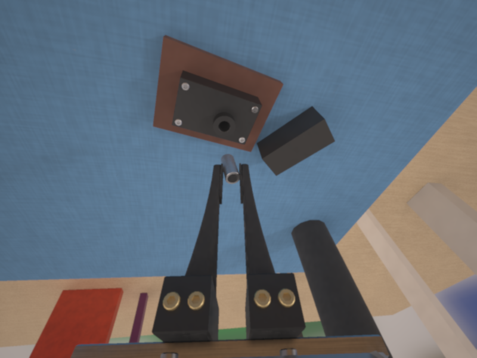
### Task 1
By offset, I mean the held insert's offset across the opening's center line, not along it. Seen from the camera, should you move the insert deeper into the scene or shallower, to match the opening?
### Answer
Shallower
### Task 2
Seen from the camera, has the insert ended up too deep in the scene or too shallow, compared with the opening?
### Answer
Too deep
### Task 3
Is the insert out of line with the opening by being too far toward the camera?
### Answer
No
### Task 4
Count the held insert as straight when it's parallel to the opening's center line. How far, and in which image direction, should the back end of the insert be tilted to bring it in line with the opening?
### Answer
6° to the left
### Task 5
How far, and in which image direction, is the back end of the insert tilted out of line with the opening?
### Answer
6° to the right
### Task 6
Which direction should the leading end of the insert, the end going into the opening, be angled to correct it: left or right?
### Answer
right
